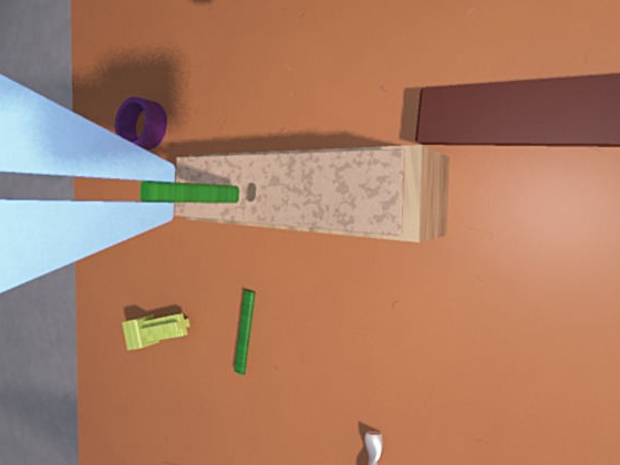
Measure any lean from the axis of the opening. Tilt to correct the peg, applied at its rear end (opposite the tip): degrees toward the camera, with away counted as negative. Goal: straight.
2.8°
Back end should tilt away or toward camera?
toward
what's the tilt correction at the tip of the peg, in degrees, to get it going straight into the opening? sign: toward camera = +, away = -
-2.8°
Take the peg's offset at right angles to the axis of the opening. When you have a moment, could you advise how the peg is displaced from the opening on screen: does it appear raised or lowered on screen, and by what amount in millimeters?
Lowered, 1 mm
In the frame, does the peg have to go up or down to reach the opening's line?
It has to go up in the frame.
